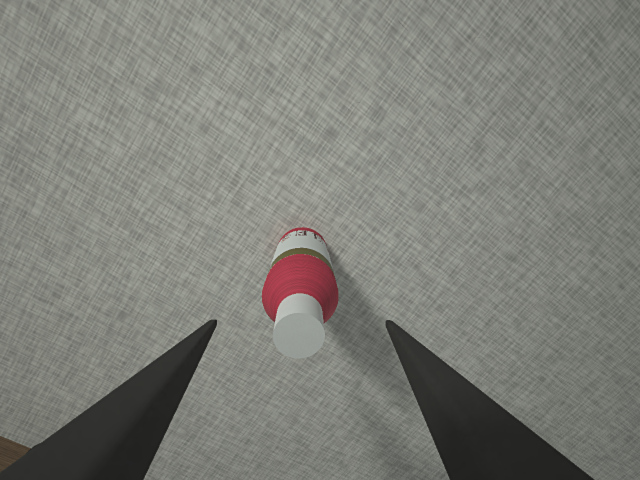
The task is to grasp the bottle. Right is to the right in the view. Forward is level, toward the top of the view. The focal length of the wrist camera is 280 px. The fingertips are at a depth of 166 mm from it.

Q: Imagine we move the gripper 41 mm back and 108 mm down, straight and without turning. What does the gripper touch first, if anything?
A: Nothing

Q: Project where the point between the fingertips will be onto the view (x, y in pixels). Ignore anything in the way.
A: [304, 300]

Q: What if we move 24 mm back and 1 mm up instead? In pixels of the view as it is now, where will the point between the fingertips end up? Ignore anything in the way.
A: [303, 358]

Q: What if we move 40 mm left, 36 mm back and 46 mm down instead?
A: [252, 333]
